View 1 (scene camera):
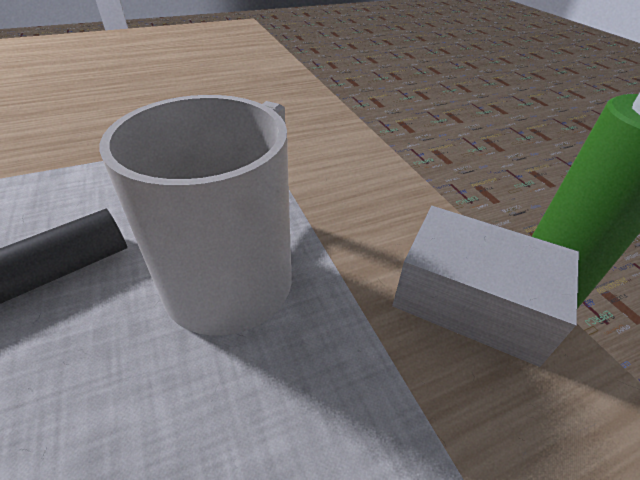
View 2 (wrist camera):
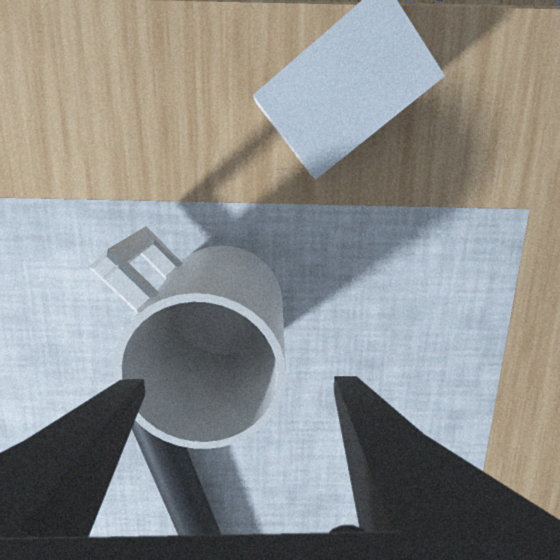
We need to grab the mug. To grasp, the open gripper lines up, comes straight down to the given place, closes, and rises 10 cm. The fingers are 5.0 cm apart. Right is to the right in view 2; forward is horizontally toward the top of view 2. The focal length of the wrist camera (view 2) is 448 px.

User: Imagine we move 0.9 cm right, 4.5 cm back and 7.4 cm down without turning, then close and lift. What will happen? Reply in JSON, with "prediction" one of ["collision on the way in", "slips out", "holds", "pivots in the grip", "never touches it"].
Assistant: {"prediction": "holds"}

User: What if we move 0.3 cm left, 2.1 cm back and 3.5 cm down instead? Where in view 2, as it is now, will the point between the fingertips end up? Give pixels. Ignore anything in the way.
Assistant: (239, 388)

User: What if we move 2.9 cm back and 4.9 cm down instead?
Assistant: (250, 388)
